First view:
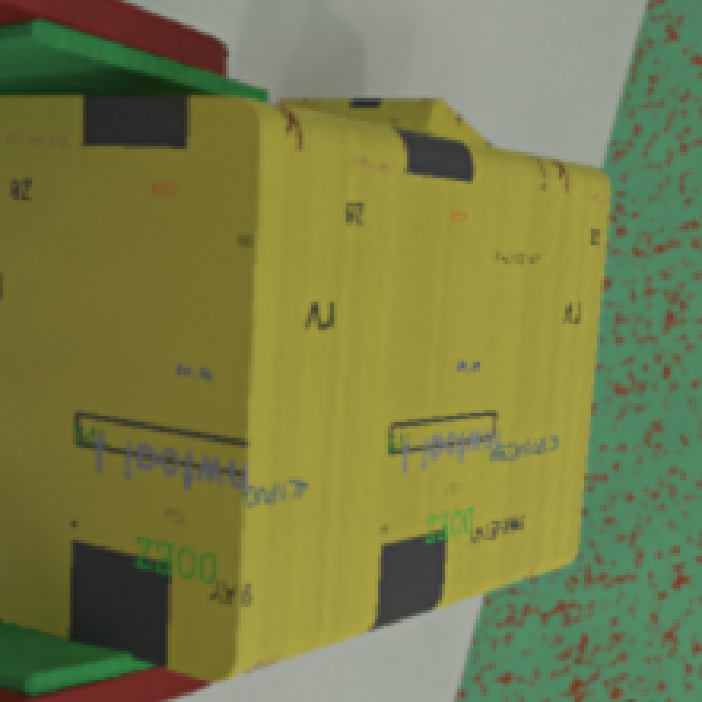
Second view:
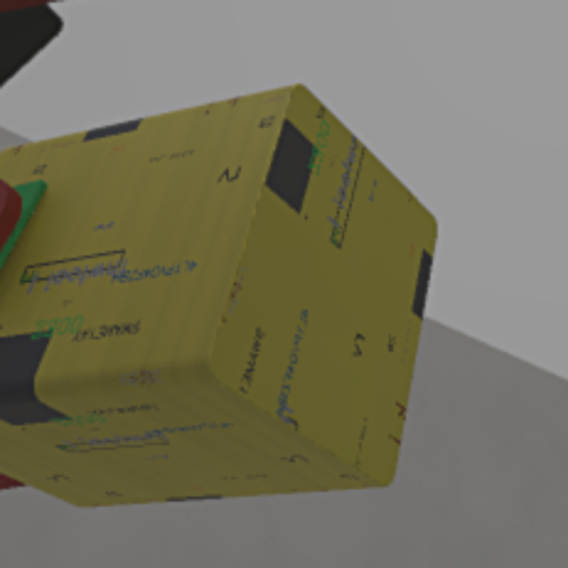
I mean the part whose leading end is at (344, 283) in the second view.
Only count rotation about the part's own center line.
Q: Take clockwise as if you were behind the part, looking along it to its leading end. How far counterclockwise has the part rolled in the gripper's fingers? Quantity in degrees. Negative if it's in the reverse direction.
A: -5
